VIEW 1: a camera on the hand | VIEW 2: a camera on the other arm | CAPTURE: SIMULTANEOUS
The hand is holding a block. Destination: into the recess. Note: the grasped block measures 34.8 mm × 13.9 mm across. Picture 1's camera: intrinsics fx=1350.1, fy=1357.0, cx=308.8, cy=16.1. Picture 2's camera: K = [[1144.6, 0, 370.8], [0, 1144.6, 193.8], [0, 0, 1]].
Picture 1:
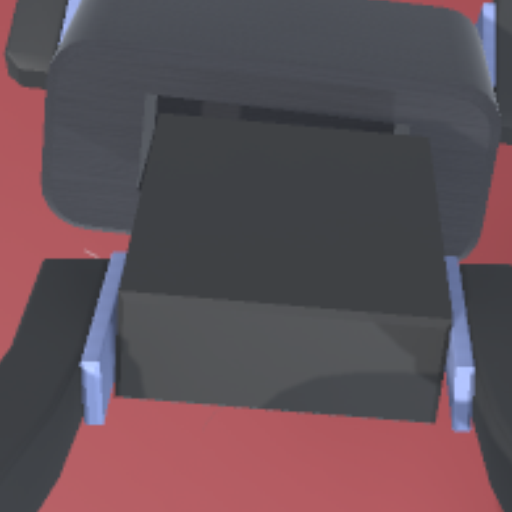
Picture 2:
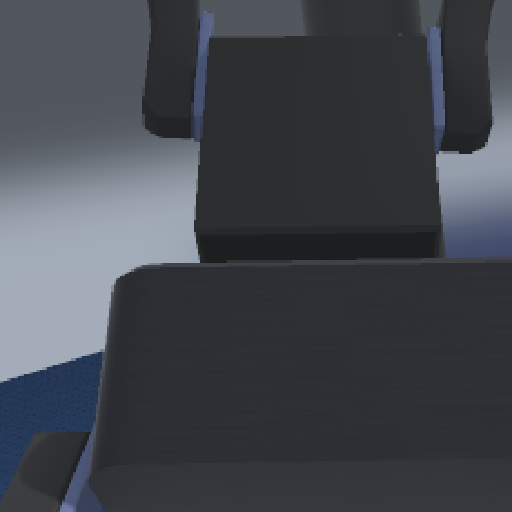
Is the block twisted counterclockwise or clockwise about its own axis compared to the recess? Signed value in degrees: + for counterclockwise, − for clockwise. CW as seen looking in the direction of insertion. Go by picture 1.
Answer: 1

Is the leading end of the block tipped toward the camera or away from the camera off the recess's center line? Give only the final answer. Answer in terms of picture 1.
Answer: Toward

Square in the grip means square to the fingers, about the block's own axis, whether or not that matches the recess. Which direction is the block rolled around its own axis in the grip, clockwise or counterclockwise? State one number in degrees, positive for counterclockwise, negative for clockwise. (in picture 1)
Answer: -5

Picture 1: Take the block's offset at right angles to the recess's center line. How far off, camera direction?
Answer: 2 mm too close to the camera.

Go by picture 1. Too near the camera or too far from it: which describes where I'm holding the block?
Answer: Too near the camera.

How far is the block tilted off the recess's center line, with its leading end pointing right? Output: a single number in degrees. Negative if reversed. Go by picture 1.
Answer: -1

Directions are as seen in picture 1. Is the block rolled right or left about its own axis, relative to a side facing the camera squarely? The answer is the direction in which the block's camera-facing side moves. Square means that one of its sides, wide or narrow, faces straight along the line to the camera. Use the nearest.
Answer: Right

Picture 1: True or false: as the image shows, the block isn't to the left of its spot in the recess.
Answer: True

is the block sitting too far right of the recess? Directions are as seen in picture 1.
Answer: yes
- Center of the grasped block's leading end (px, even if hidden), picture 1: (289, 168)
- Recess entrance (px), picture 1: (272, 158)
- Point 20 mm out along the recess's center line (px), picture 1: (264, 236)
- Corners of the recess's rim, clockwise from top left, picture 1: (145, 93), (410, 125), (394, 220), (137, 190)
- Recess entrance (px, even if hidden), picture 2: (335, 303)
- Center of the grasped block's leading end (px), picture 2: (318, 258)
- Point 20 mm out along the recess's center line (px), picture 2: (336, 187)
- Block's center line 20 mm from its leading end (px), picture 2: (319, 150)
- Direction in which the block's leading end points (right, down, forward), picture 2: [0.03, 0.80, -0.60]
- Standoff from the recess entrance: 6 mm
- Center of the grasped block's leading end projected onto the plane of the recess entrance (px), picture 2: (318, 296)
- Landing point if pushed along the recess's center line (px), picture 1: (291, 146)

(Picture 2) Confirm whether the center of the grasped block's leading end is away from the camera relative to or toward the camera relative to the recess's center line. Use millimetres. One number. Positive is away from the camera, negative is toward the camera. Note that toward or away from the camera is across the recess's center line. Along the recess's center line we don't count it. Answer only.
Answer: -2

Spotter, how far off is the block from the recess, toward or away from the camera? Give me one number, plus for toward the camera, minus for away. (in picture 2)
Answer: +2 mm
